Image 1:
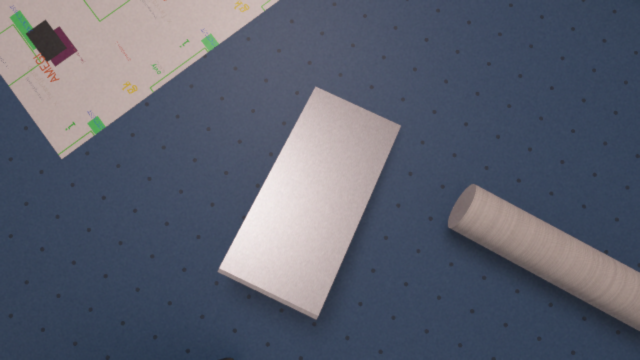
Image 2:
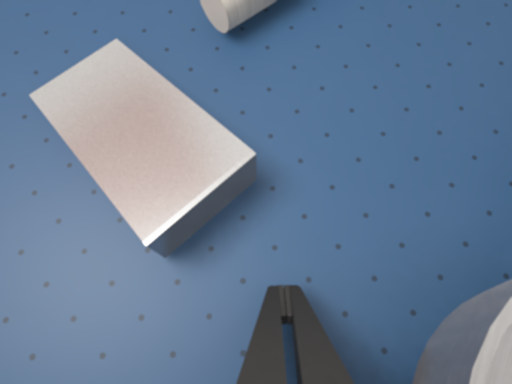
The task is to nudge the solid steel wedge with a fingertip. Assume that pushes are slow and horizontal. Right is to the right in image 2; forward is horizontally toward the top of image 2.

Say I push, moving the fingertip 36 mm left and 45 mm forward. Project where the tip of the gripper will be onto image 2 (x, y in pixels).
[201, 185]

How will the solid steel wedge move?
It slides along with almost no turn.

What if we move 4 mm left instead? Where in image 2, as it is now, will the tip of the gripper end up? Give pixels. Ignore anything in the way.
[272, 289]

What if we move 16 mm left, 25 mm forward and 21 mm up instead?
[243, 215]

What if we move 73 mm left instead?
[102, 289]
